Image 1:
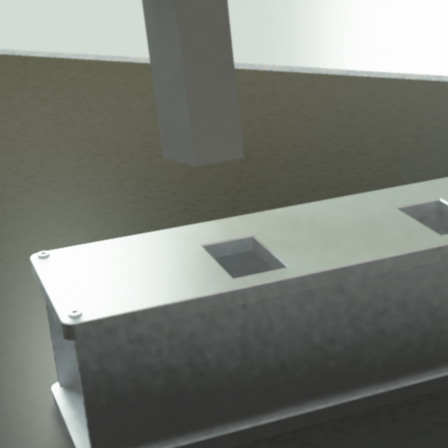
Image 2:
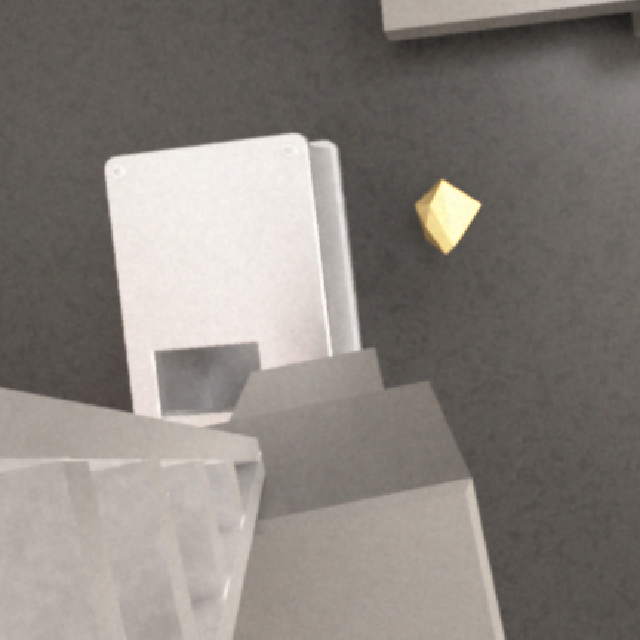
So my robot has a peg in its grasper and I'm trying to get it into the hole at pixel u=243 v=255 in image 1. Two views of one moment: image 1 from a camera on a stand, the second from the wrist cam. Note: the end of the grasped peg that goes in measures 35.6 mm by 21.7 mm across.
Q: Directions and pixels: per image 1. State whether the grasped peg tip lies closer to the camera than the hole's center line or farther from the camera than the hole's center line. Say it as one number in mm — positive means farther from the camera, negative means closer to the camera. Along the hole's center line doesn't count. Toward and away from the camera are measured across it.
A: 41
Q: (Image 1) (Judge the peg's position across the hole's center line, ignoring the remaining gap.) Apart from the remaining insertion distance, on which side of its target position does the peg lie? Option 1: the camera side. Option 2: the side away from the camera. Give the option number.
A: 2
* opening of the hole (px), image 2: (208, 380)
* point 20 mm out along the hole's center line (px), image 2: (186, 399)
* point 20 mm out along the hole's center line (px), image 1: (241, 207)
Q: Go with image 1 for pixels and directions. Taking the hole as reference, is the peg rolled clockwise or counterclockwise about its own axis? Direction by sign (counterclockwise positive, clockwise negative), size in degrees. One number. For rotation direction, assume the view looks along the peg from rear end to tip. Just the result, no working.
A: 5.0
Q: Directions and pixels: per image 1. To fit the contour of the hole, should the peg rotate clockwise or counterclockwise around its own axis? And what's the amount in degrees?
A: clockwise, 5.0°
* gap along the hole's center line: 28 mm
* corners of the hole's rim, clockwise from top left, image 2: (152, 351), (256, 343), (264, 410), (160, 417)
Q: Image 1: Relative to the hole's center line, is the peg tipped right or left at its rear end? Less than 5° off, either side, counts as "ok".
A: ok
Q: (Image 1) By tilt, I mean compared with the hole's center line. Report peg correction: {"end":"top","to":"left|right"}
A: {"end":"top","to":"right"}
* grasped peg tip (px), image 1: (202, 157)
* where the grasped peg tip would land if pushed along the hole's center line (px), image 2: (336, 370)
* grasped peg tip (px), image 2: (321, 397)
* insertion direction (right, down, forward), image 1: [0.04, 0.89, 0.46]
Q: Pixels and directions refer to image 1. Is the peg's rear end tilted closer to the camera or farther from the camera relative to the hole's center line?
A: farther
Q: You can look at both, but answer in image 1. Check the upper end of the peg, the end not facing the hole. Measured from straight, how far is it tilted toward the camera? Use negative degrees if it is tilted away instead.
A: -8.1°
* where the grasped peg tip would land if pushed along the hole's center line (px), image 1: (206, 220)
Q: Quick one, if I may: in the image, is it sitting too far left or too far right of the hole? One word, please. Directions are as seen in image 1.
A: left
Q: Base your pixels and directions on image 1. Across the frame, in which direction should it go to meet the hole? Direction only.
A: right
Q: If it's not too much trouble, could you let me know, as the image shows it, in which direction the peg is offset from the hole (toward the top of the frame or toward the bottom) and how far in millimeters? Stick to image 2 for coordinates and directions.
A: Toward the top of the frame, 5 mm
